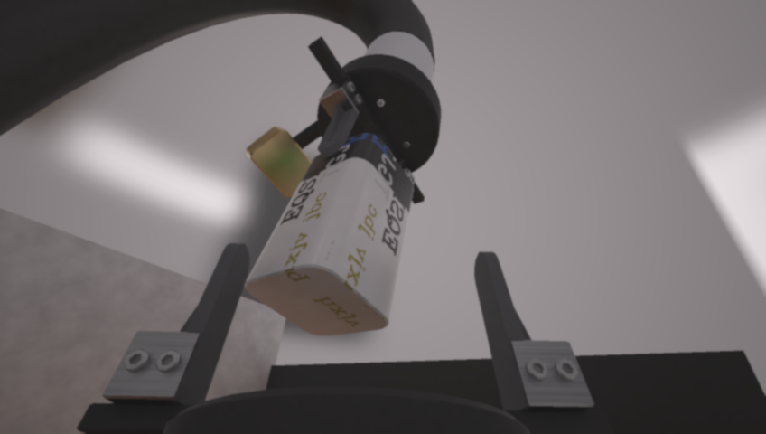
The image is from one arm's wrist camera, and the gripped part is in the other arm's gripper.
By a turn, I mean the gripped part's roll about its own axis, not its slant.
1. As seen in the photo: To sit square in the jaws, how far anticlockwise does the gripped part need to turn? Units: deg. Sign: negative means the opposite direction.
-3
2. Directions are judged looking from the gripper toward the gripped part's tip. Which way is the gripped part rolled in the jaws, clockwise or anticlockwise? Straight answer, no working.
clockwise
